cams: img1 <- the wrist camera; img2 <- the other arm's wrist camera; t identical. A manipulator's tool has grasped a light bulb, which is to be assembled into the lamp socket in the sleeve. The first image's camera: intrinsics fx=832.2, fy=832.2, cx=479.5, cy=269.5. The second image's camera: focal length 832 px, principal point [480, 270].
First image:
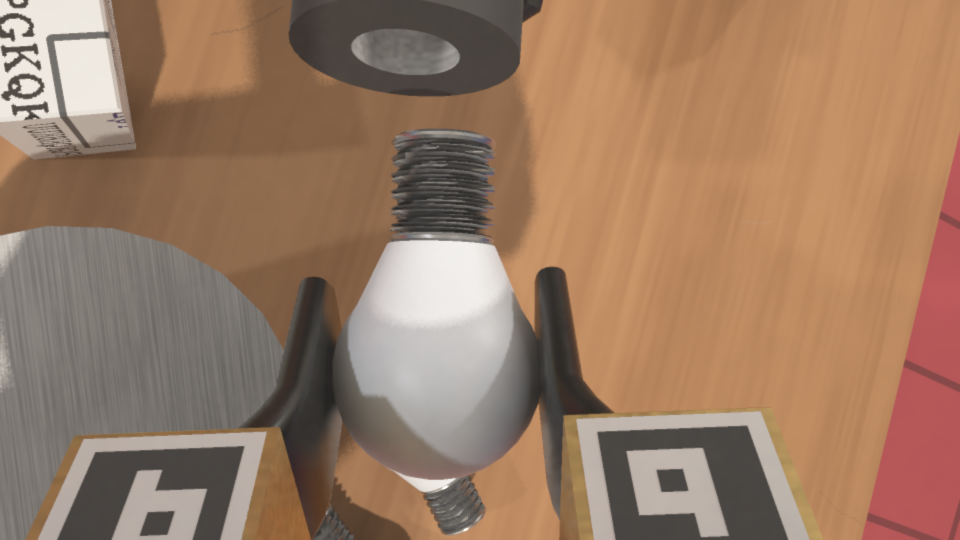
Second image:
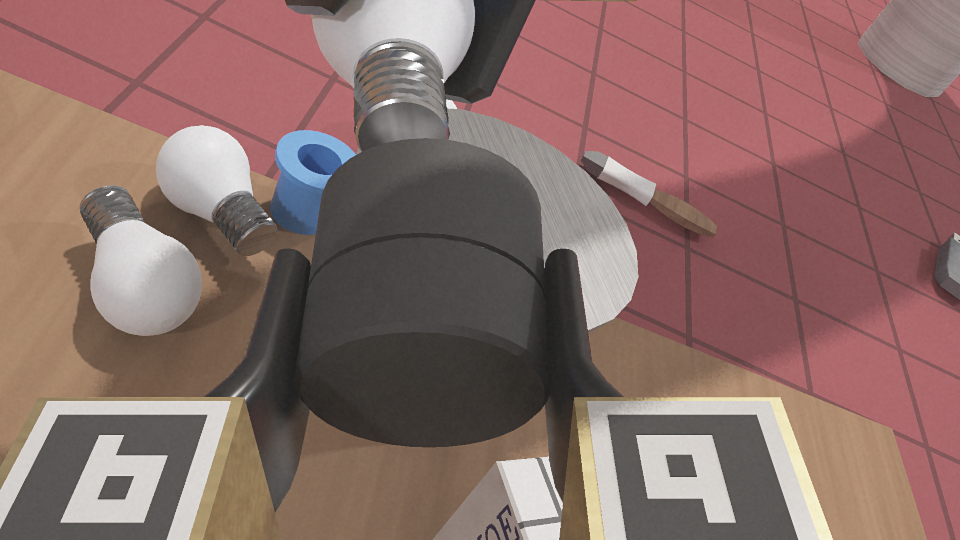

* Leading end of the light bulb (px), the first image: [444, 139]
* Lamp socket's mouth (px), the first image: [405, 53]
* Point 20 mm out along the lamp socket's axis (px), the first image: [391, 223]
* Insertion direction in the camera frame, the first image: [0.06, -0.98, 0.17]
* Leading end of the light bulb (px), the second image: [402, 137]
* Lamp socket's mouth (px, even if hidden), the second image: [431, 217]
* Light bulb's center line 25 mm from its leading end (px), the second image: [394, 19]
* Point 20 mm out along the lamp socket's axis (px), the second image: [436, 102]
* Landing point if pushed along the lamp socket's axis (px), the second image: [397, 197]
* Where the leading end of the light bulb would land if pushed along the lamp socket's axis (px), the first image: [450, 56]
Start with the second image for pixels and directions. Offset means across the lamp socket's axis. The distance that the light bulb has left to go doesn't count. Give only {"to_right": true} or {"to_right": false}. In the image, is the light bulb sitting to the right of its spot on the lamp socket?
{"to_right": false}
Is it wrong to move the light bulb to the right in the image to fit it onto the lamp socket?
No
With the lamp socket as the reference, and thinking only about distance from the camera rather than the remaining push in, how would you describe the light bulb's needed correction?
Further from the camera
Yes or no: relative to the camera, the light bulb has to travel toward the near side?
No
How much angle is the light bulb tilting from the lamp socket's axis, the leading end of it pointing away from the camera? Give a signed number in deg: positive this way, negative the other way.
-4
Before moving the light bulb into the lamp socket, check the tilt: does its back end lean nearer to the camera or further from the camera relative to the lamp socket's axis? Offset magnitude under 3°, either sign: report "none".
Further
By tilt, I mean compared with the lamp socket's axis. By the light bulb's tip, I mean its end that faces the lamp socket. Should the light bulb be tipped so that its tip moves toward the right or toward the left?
Its tip should move toward the left.
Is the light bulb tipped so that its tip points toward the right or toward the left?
Its tip points toward the right.
